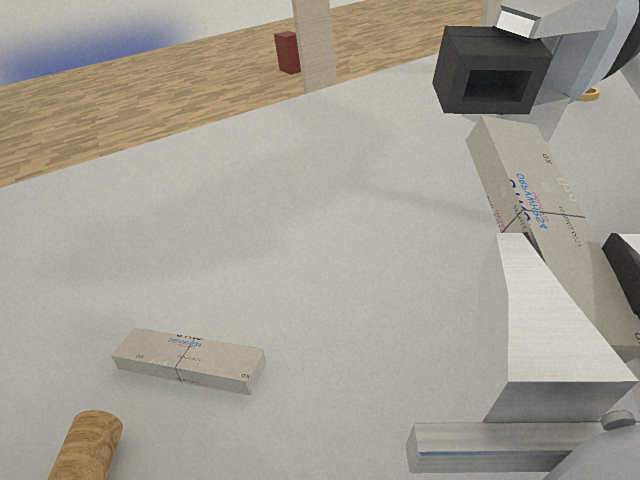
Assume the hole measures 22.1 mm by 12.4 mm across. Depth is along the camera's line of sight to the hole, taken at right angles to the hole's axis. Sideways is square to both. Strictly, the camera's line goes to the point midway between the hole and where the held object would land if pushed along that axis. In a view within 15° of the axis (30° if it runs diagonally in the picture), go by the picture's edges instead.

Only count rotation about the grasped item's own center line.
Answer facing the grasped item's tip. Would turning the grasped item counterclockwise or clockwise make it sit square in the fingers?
Clockwise

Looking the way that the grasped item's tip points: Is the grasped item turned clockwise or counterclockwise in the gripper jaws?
Clockwise

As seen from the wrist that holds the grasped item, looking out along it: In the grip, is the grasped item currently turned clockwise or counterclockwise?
Clockwise
